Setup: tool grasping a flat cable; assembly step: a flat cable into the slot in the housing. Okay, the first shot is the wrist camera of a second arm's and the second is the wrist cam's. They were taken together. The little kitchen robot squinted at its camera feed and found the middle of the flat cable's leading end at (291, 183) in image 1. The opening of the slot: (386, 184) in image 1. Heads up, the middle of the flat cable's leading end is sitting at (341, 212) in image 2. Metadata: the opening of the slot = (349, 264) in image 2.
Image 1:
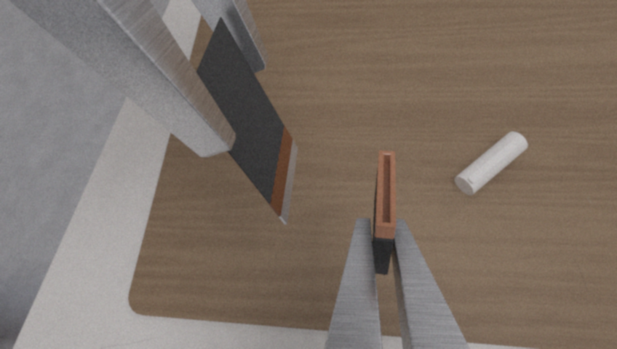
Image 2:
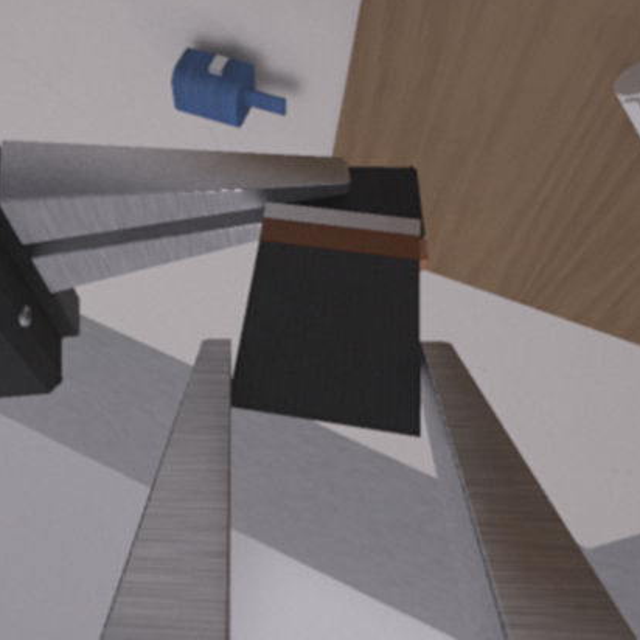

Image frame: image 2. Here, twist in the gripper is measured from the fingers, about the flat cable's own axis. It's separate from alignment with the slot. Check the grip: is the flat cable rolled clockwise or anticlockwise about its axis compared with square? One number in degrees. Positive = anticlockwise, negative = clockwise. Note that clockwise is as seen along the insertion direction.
-1

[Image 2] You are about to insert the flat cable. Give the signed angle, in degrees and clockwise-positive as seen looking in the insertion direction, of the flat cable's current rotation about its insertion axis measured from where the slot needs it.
-2°

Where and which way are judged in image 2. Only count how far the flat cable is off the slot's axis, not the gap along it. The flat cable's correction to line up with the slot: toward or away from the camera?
Away

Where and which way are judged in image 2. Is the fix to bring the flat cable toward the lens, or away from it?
Away from the lens, 27.5 mm.

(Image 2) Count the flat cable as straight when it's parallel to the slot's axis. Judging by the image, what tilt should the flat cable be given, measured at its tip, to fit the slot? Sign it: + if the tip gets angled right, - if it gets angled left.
-6°

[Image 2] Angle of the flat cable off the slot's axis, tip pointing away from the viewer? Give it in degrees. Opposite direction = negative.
18

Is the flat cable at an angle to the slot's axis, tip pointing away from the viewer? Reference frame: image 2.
Yes
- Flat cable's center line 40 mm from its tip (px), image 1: (217, 71)
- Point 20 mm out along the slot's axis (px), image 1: (393, 129)
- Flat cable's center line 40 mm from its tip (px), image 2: (324, 393)
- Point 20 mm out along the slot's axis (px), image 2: (356, 354)
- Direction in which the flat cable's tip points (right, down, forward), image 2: [0.22, -0.70, 0.68]
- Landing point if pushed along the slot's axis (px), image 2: (340, 194)
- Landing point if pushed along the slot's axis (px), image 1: (292, 192)

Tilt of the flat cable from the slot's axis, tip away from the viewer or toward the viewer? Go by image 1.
Away
